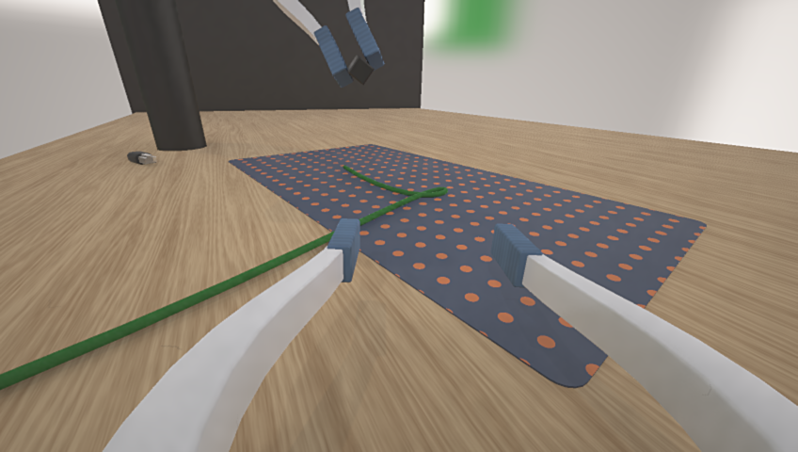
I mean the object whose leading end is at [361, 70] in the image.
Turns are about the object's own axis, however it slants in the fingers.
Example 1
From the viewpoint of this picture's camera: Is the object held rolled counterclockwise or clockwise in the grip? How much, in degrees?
Counterclockwise, 26 degrees

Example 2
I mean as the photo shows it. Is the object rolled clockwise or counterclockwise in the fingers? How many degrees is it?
Counterclockwise, 26 degrees

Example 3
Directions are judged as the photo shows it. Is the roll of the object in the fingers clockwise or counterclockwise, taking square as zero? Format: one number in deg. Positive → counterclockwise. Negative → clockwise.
26

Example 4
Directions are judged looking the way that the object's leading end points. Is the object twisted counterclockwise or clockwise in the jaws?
Clockwise
